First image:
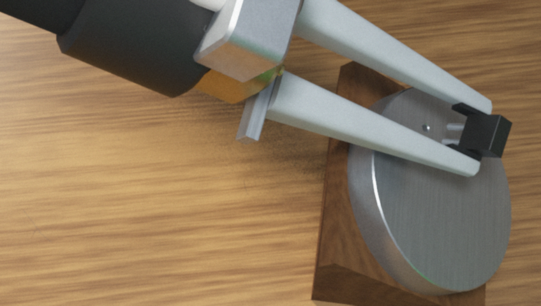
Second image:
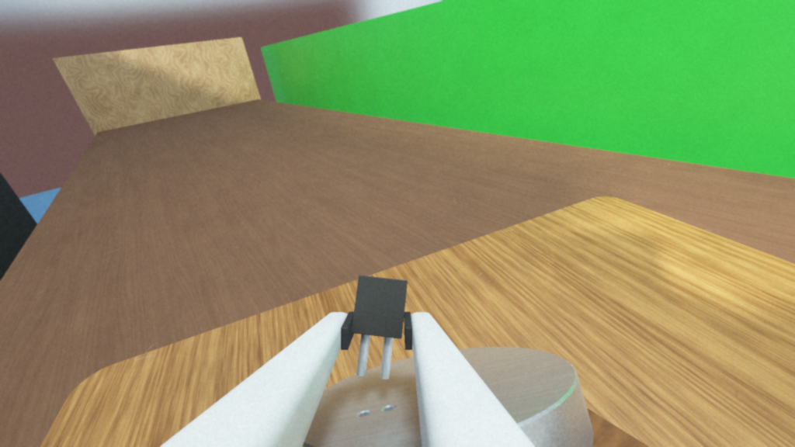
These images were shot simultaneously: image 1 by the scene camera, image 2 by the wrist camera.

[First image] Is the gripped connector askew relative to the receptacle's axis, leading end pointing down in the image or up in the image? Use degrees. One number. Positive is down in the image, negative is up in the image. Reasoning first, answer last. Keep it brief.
Leading end at [446, 134]
30 mm back along its center line: [496, 136]
If it were straight, that would be at [499, 117]
The difference has a component of 17.0 px down in the image
At about 2.26 px/mm, that's 17.0 / 2.26 = 7.5 mm
Its tail end leans asin(7.5 / 30) = 14° that way, so its leading end points up in the image
Answer: -14
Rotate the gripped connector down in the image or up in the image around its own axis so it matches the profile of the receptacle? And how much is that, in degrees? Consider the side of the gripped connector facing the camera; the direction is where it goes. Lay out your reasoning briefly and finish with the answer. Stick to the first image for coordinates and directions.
Across its leading end, its midline runs from [443, 145] to [450, 123]
Matched to the receptacle, that would run from [443, 145] to [449, 123]
So it's rolled about 2° up in the image
Answer: Down, 2°
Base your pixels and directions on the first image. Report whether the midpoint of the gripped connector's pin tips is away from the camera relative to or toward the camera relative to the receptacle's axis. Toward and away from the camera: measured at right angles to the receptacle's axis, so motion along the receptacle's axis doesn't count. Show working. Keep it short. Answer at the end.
The first image: leading end at [446, 134], receptacle at [425, 135]
The second image: leading end at [372, 376], receptacle at [376, 410]
Let g be the gap along the axis, d the offset away from the first image's camera, and s the offset downward in the first image
s ≈ 2.6 mm
In the first image it looks 9.5 mm out along the axis: 0.79 g + 0.61 d = 9.5
In the second image it looks 10.1 mm out along the axis: 0.95 g + 0.27 d + 0.14 s = 10.1
Solving: g = 9.2 mm, d = 3.6 mm
Answer: Away
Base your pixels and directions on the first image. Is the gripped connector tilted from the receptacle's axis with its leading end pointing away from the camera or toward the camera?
Away
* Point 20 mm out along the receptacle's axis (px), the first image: [458, 124]
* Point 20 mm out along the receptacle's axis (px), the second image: [365, 345]
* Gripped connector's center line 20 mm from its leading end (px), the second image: [379, 315]
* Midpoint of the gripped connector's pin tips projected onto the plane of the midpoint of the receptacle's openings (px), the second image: [377, 405]
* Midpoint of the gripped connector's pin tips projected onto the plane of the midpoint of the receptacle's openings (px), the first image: [431, 139]
